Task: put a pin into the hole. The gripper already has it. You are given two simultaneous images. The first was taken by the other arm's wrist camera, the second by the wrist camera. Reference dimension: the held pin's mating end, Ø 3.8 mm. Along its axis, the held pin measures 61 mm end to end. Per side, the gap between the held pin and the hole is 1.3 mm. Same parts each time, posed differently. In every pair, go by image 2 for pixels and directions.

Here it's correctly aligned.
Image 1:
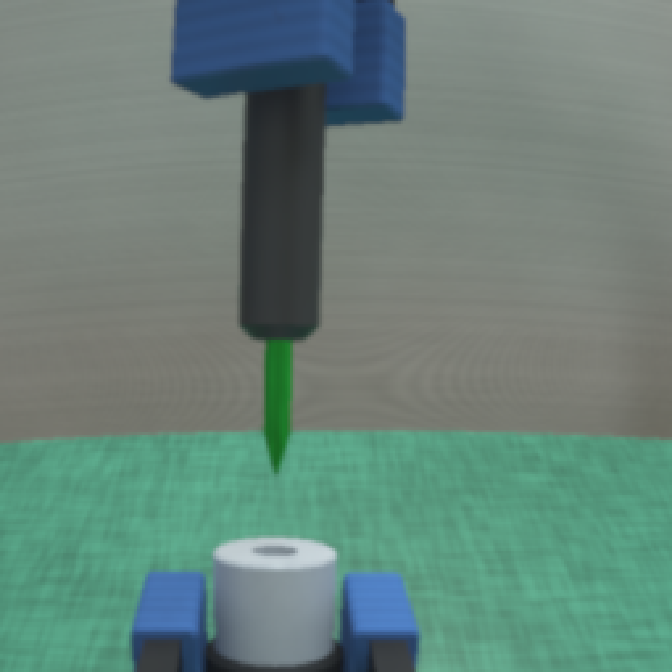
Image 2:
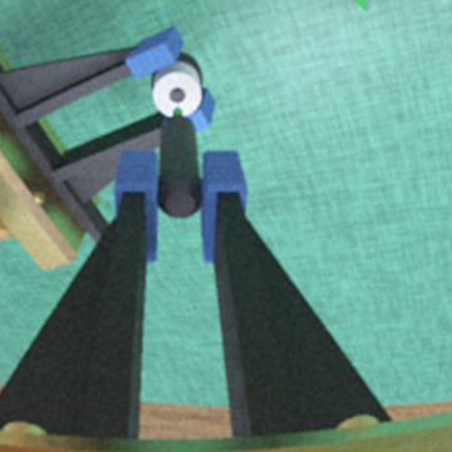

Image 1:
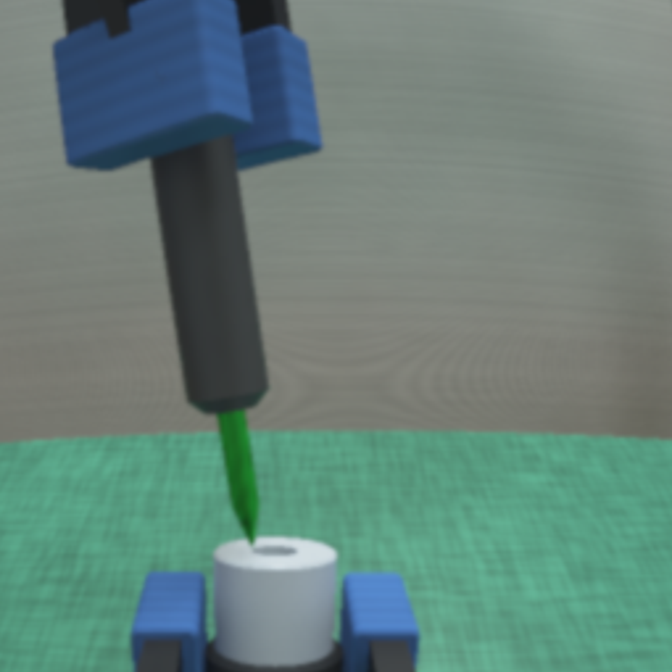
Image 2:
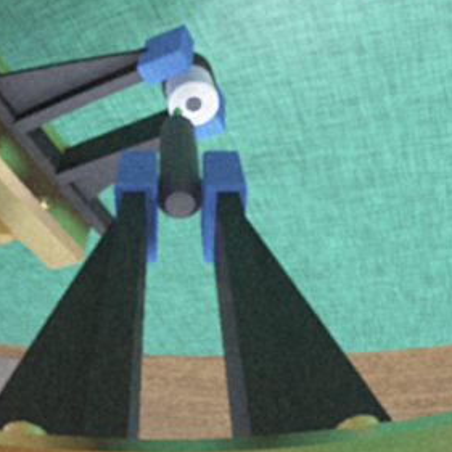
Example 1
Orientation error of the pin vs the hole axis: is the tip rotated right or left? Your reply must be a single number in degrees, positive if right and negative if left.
3.1

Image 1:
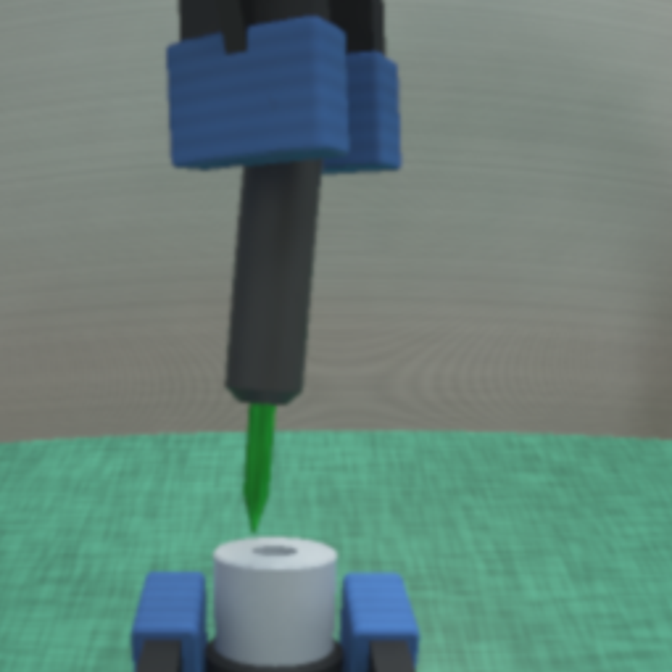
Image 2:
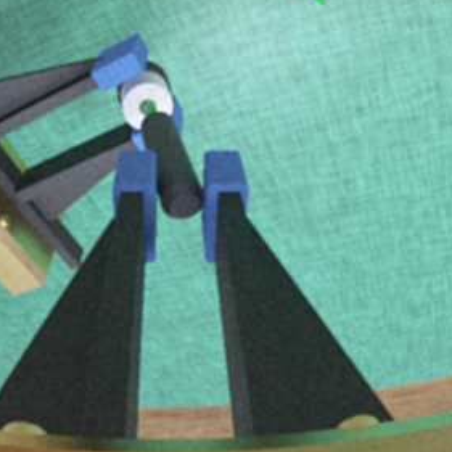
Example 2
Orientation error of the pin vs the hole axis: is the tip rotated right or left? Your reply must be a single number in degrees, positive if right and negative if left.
-2.2
